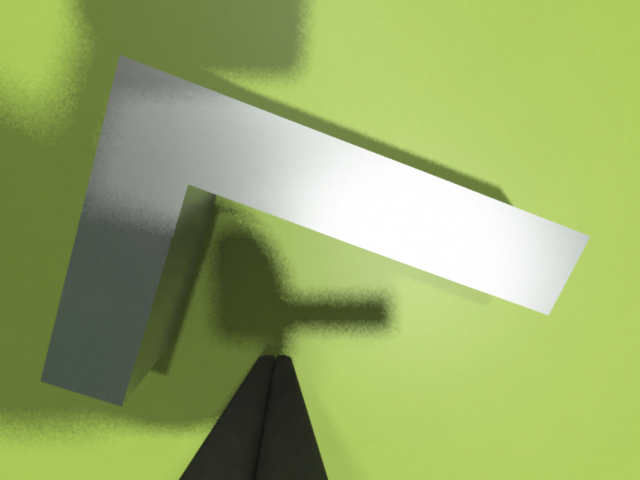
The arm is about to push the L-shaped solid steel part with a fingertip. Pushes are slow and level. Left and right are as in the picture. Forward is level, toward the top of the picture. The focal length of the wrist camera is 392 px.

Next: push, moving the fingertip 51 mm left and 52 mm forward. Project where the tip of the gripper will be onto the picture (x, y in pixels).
(35, 152)

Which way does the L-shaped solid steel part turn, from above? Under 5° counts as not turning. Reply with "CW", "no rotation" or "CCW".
CW

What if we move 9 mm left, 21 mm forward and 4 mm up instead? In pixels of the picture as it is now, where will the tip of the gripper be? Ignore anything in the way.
(232, 292)
